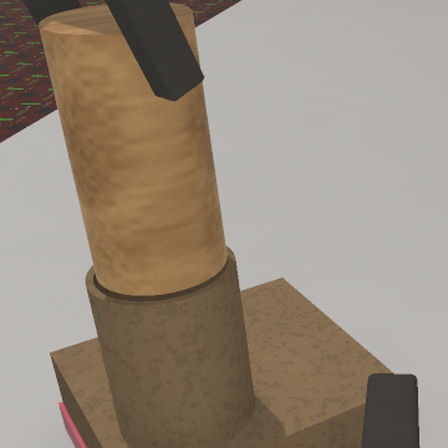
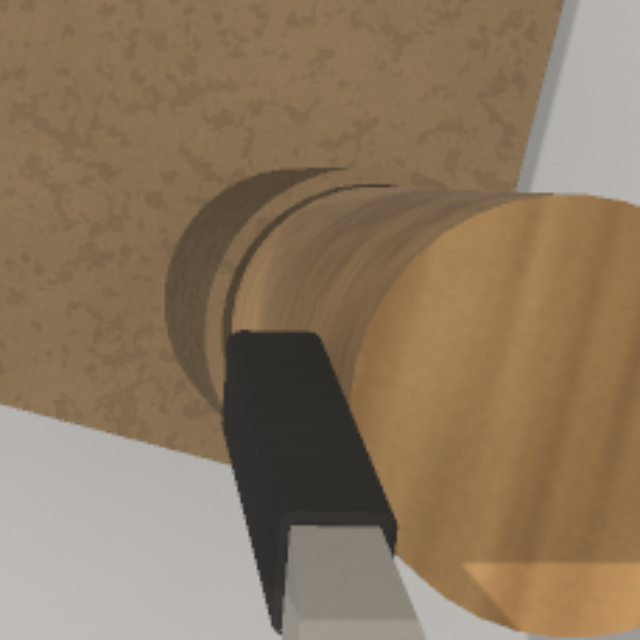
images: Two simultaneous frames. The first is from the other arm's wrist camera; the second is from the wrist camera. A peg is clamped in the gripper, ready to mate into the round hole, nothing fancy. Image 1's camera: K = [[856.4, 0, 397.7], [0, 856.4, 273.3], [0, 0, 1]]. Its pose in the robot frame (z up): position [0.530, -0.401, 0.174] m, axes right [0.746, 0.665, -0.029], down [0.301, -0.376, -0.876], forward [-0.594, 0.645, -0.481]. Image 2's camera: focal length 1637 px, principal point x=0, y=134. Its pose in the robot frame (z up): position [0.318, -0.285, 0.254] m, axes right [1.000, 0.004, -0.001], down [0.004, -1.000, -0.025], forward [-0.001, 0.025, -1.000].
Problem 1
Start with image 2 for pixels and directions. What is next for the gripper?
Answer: It's lined up and straight, so push it straight in.
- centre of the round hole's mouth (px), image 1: x=161, y=268
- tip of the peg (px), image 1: x=162, y=263
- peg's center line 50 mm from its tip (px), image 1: x=125, y=63
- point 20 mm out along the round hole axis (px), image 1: x=148, y=194
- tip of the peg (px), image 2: x=378, y=333
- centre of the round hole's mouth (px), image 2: x=371, y=333
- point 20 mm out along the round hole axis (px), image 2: x=418, y=353
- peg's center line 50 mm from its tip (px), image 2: x=525, y=396
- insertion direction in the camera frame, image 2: [0.00, 0.02, 1.00]
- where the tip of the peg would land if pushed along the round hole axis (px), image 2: x=375, y=332
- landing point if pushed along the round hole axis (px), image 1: x=163, y=268
